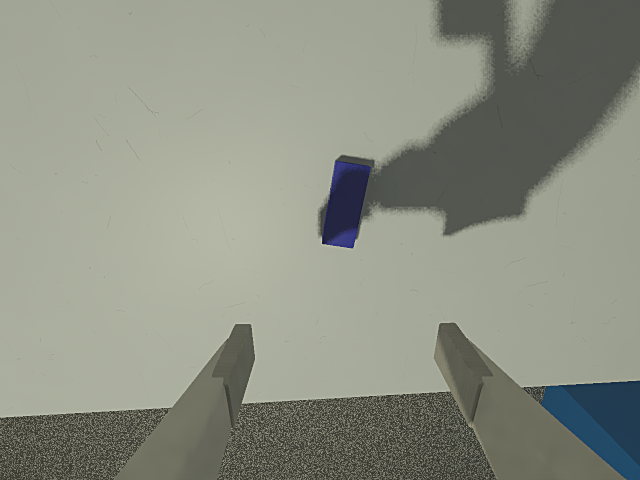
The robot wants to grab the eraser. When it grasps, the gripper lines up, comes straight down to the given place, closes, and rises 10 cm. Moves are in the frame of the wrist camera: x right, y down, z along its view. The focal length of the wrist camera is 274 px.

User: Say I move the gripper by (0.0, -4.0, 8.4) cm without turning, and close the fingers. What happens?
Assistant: It's held firmly, and lifts cleanly.

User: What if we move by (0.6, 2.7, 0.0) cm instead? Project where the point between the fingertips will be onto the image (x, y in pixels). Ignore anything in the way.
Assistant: (356, 399)

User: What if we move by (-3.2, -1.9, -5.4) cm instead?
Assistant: (242, 347)

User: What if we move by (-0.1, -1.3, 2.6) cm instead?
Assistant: (338, 301)

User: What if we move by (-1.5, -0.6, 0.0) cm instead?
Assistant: (311, 328)

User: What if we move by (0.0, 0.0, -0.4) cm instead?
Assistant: (345, 344)

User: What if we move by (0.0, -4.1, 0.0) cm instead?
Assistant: (344, 253)

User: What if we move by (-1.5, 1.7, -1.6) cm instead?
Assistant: (310, 398)

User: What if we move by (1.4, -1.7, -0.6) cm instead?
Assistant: (377, 307)
